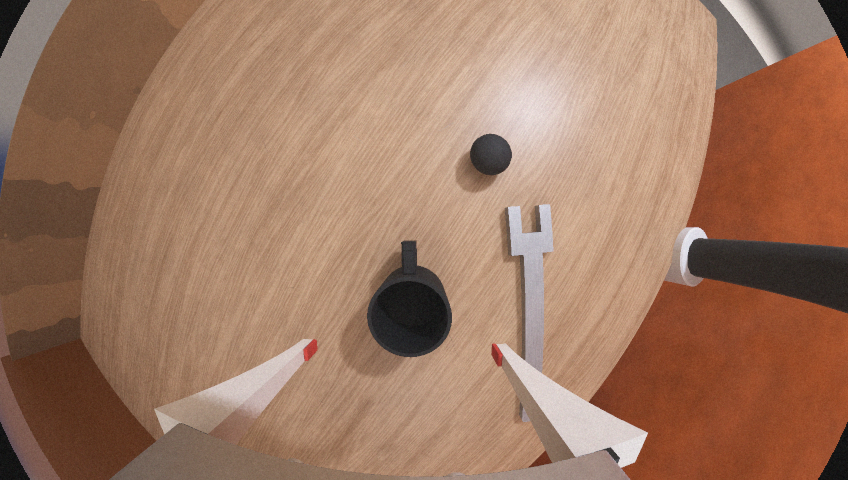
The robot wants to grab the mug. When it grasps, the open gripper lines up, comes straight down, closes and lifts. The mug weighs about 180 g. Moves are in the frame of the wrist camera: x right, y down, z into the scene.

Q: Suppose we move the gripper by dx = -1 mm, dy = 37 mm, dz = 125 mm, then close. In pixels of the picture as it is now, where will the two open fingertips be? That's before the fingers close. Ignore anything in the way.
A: (364, 335) and (459, 337)

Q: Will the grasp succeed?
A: No
